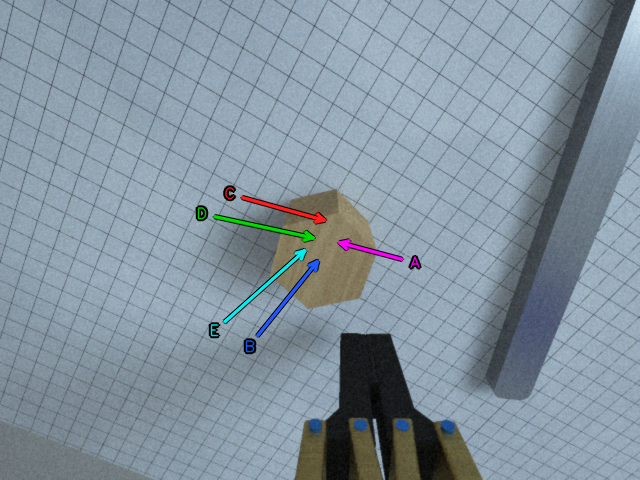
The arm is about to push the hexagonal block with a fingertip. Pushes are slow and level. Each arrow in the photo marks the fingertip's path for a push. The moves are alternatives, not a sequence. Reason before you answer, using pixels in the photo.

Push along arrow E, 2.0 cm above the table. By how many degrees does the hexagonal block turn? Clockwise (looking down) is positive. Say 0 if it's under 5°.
Center of mass: (323, 245)
Path: (225, 321) to (304, 250)
Looking along the push, its line passes 0.5 cm left of the center of mass.
Pushing on the left turns it clockwise.
Answer: 17

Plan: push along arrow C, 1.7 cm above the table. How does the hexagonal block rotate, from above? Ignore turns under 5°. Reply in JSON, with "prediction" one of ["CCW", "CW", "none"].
Center of mass: (323, 245)
Path: (242, 197) to (324, 220)
Looking along the push, its line passes 1.2 cm left of the center of mass.
Pushing on the left turns it clockwise.
Answer: {"prediction": "CW"}
